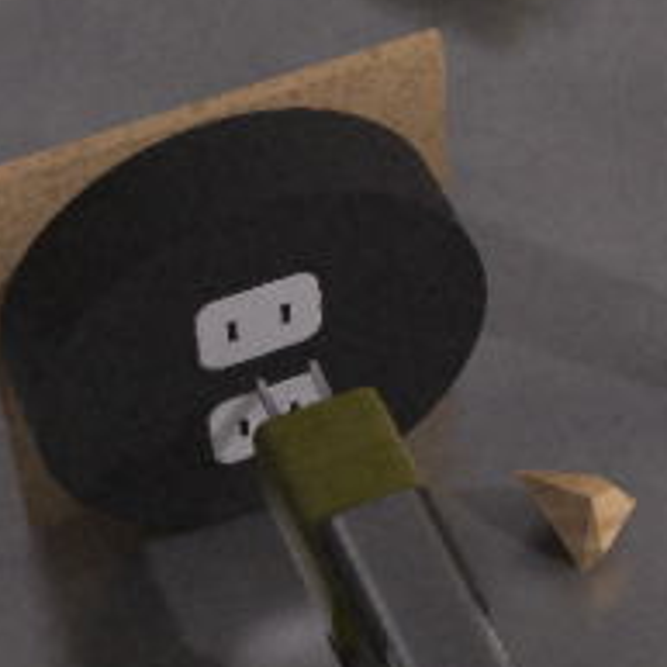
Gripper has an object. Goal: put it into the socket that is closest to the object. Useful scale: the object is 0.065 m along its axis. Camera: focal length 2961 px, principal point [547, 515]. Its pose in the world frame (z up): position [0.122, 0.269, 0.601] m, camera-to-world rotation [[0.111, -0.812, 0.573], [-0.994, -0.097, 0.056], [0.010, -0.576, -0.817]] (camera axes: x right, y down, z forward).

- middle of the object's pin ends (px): [286, 377]
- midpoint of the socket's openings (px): [259, 322]
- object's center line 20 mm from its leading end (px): [319, 442]
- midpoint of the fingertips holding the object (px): [376, 563]
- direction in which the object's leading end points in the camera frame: [-0.41, -0.75, 0.52]
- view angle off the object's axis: 54°
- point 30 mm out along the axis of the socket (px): [308, 420]
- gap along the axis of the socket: 8.9 mm
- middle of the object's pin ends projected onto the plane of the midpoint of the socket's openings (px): [272, 349]
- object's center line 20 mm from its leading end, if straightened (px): [319, 442]
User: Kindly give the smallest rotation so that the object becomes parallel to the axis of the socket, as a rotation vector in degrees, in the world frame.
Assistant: [0, 0, 0]
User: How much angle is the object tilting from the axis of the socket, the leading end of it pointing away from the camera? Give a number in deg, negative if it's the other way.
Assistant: 0
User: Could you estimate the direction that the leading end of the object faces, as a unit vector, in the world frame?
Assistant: [0.86, 0.51, 0.00]
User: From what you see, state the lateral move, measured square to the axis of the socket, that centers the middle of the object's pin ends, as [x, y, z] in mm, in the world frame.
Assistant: [-1.2, 2.0, 10.7]
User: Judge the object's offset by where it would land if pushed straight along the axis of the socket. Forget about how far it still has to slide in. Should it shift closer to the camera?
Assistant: Yes
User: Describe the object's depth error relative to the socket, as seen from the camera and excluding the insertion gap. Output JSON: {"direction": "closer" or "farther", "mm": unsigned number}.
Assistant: {"direction": "farther", "mm": 10.9}
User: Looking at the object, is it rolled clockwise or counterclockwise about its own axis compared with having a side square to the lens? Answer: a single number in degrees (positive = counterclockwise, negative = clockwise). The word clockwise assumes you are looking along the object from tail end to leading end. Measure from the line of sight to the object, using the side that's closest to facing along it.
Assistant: -13
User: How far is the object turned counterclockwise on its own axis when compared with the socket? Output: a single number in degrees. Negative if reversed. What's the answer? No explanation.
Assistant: 0
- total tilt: 0°
